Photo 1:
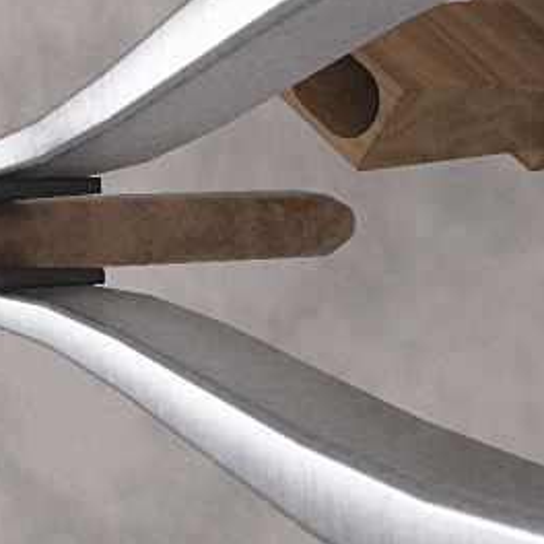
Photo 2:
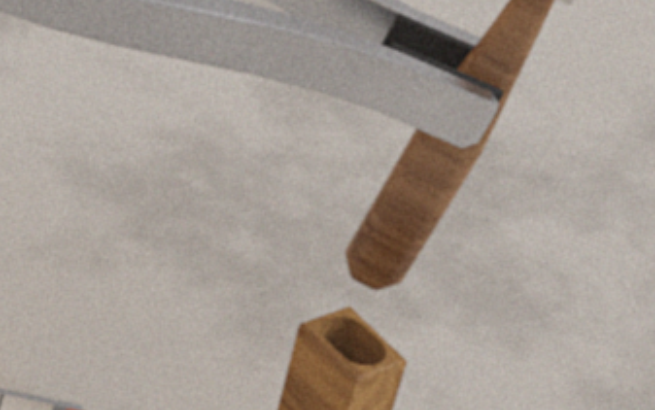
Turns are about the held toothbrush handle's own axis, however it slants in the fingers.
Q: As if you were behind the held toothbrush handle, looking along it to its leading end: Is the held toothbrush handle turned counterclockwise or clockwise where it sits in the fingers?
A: Clockwise
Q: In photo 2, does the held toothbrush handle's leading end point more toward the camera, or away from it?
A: Away
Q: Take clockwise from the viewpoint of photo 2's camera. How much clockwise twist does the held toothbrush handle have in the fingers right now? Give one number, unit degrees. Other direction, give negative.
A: 6.5
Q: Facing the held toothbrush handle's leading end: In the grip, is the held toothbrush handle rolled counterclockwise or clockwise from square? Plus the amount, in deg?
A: Counterclockwise, 6.5°
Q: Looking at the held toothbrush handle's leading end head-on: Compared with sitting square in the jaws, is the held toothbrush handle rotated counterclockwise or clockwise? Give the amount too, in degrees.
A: Counterclockwise, 6.5°
